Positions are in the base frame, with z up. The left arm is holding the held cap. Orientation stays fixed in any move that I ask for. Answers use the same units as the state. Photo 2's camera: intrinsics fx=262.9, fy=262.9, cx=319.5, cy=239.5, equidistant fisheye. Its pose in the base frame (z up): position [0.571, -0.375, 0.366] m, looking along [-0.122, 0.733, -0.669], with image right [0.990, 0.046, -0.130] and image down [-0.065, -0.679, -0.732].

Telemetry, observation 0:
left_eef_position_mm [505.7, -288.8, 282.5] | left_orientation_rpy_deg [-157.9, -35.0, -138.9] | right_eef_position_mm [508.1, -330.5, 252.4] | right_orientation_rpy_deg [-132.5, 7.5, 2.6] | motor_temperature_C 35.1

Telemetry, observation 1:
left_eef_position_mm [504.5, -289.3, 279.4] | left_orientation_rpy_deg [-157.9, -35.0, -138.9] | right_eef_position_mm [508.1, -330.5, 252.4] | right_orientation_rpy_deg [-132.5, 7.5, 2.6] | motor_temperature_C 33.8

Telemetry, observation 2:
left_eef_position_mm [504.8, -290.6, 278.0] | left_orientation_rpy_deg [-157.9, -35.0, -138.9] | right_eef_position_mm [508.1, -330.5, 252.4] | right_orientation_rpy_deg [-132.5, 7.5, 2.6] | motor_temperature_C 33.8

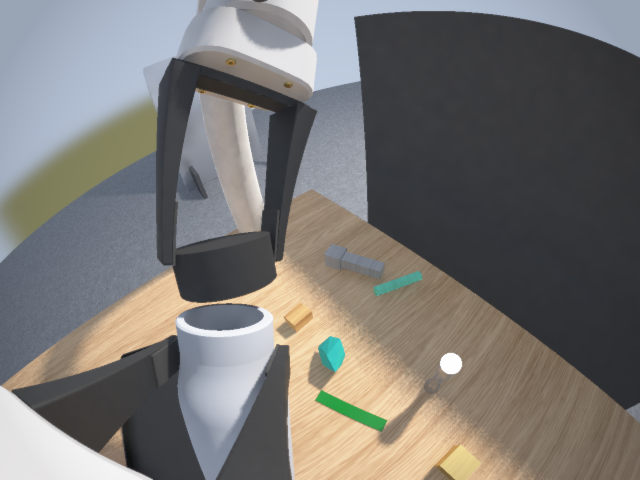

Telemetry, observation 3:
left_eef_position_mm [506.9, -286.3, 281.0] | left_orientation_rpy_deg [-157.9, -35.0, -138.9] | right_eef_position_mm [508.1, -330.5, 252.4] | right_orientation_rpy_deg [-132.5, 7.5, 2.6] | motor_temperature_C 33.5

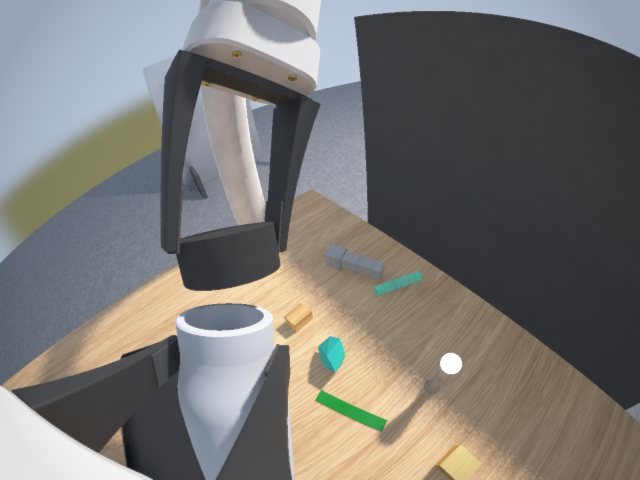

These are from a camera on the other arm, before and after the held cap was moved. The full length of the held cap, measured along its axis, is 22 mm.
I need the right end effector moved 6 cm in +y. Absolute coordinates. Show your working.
Now at [508.1, -330.5, 252.4]
Move by [0.0, 60.0, 0.0]
x: 508.1 + 0.0 = 508.1
y: -330.5 + 60.0 = -270.5
z: 252.4 + 0.0 = 252.4
Answer: [508.1, -270.5, 252.4]
